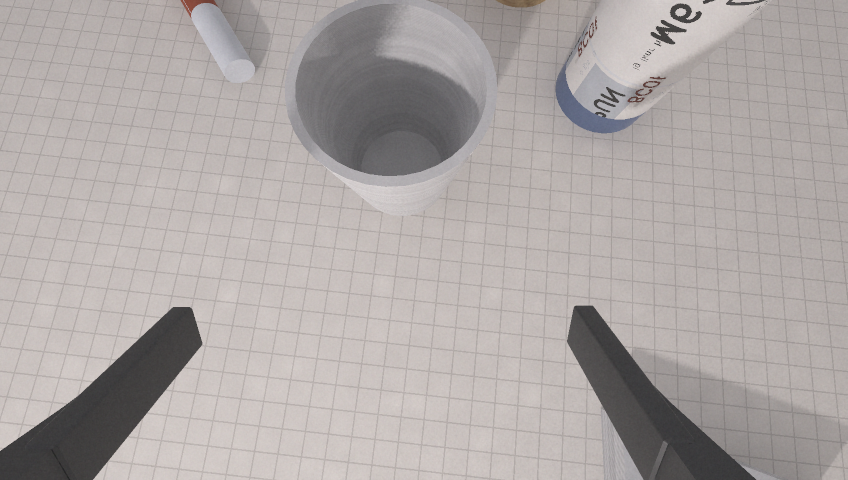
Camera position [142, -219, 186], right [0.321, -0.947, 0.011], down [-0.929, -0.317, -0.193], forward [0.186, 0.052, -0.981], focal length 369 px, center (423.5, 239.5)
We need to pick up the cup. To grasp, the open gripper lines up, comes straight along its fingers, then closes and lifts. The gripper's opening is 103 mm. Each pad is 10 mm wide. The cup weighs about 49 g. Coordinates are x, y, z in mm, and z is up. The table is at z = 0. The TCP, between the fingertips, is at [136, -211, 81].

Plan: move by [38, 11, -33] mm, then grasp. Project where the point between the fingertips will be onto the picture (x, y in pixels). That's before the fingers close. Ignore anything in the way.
[399, 216]

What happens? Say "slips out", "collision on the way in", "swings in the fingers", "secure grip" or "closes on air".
closes on air
